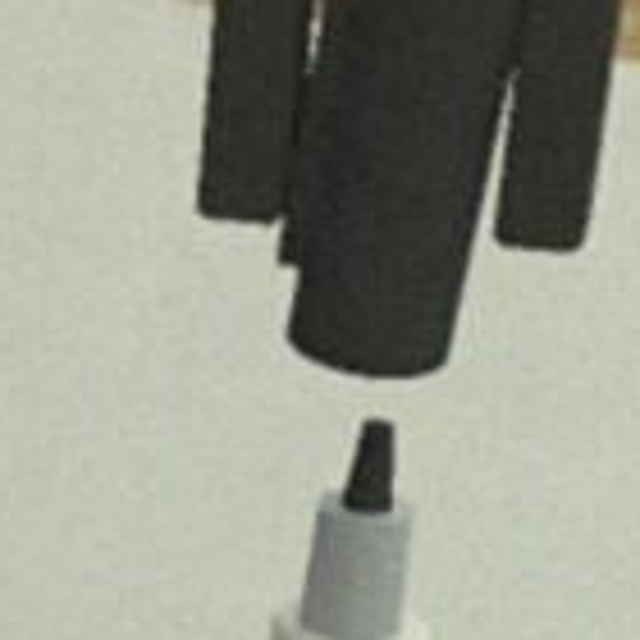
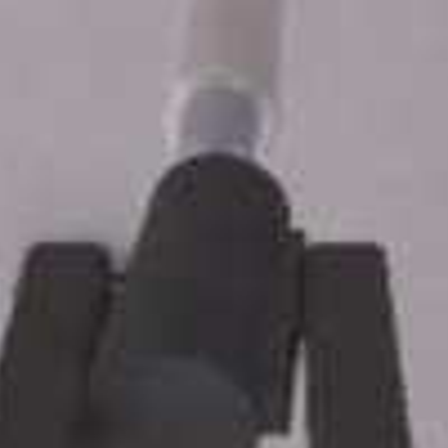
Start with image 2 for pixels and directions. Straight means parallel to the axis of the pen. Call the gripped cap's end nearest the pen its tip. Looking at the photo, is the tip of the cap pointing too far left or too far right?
It's pointing too far right.
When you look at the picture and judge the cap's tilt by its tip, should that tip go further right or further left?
The tip should go further left.
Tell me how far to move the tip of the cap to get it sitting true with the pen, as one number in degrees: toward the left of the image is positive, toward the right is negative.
4°
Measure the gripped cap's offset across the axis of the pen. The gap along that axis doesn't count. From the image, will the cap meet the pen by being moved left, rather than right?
Yes
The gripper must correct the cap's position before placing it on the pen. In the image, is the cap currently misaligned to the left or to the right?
To the right
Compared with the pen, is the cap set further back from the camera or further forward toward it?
Further forward
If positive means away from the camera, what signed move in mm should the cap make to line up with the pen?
+4.7 mm
